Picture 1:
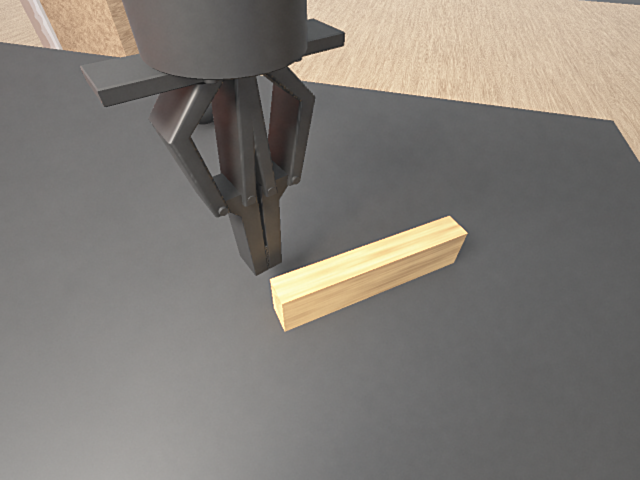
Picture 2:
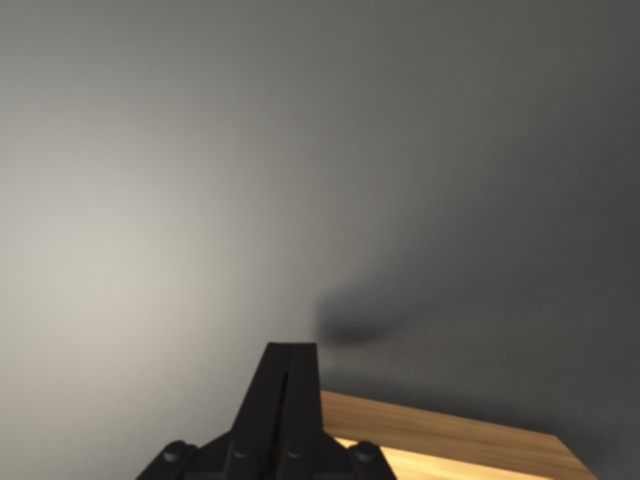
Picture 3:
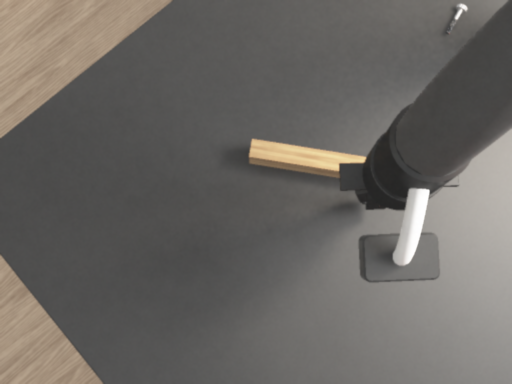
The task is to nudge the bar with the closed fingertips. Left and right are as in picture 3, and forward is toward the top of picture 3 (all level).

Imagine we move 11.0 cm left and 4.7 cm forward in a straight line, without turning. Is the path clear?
No
